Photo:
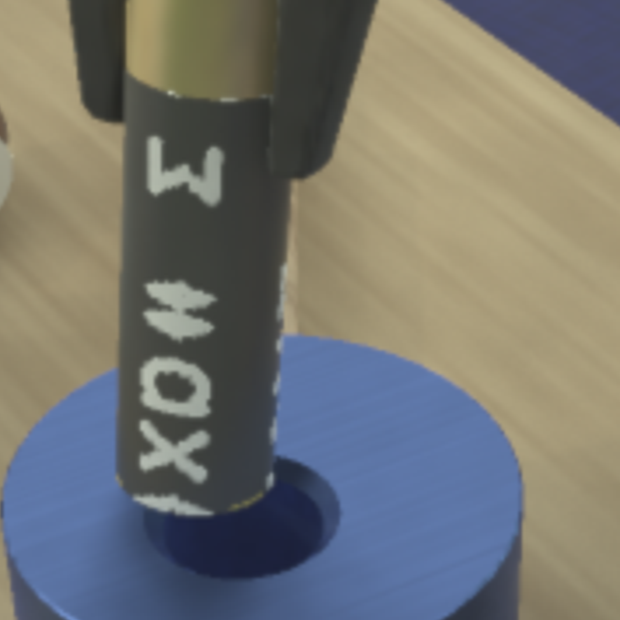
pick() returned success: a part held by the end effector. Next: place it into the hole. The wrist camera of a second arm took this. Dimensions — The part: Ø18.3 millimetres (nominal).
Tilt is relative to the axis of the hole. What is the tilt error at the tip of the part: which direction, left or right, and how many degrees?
Left, 6°
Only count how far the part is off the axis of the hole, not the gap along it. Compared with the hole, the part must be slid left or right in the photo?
Right
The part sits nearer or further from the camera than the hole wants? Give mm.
Further, 3.5 mm.
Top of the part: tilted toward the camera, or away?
Away
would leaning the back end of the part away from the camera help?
no
